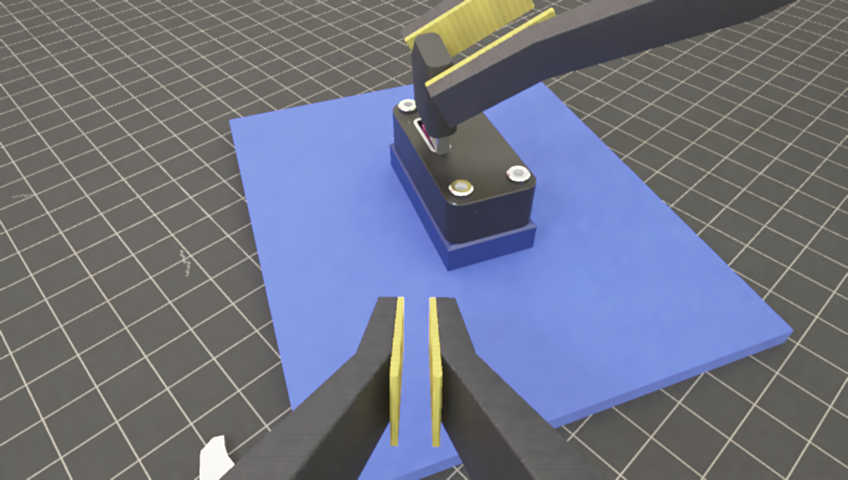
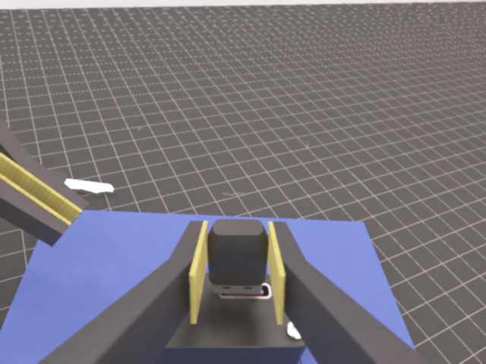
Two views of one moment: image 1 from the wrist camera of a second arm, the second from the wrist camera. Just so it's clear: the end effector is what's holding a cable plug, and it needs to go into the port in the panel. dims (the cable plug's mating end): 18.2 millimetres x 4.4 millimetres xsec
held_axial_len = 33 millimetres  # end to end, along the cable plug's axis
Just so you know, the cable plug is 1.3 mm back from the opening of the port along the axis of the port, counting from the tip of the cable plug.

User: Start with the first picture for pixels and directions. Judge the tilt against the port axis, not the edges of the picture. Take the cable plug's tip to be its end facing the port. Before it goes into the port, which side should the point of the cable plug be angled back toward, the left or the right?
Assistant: It should be angled back toward the left.

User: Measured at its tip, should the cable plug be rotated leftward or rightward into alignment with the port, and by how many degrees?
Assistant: Leftward, 2°

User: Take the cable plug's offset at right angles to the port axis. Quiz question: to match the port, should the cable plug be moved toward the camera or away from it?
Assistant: Away from it

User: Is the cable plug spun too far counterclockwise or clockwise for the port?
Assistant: Clockwise

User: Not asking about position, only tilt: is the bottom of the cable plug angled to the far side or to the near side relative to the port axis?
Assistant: Far side

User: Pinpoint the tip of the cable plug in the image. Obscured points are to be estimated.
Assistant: x=435, y=135

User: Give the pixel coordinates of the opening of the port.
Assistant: x=431, y=134

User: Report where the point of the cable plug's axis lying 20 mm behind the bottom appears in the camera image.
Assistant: x=434, y=85

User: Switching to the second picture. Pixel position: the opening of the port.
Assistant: x=244, y=290

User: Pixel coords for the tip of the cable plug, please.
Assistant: x=237, y=289

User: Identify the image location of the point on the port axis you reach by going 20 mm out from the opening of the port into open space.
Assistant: x=253, y=258

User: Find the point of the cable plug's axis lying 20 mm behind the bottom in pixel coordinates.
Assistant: x=237, y=253

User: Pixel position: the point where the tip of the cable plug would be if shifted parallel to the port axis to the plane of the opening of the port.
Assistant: x=236, y=291

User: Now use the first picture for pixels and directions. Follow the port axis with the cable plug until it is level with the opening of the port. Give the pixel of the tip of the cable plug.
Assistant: x=435, y=139
